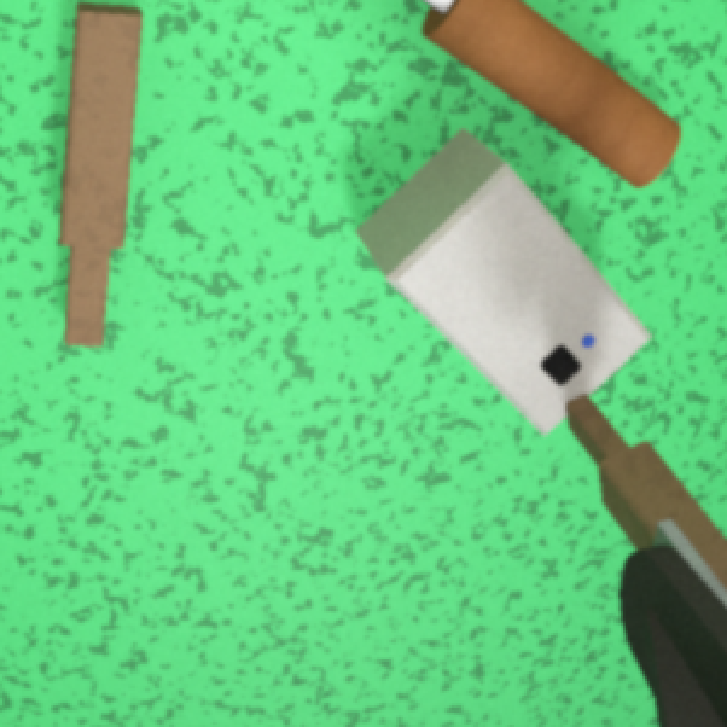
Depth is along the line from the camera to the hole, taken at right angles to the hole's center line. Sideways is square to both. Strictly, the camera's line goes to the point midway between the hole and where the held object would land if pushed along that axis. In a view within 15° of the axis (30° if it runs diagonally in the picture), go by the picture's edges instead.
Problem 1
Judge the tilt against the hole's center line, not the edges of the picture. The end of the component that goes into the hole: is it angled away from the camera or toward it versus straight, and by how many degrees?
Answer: Toward the camera, 2°

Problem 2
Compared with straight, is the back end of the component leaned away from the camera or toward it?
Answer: Away from the camera

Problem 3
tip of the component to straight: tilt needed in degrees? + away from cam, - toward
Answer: +2°

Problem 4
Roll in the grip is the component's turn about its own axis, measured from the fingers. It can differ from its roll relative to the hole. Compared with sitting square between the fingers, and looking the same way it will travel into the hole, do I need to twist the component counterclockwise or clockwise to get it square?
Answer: clockwise

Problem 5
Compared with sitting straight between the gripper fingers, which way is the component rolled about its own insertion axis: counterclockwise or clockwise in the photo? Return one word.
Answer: counterclockwise

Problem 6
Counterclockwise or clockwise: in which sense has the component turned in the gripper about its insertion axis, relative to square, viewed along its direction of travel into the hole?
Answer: Counterclockwise

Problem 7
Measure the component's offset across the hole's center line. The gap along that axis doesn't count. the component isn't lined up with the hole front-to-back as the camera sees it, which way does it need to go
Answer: forward, toward the camera

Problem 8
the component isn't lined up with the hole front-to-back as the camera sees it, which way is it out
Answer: back, away from the camera

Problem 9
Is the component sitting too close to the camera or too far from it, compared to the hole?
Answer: Too far

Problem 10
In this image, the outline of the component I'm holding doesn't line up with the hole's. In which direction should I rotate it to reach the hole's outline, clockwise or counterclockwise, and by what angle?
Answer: Counterclockwise, 25°.

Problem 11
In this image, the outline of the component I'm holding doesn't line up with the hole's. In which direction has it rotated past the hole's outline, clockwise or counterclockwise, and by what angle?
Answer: Clockwise, 25°.
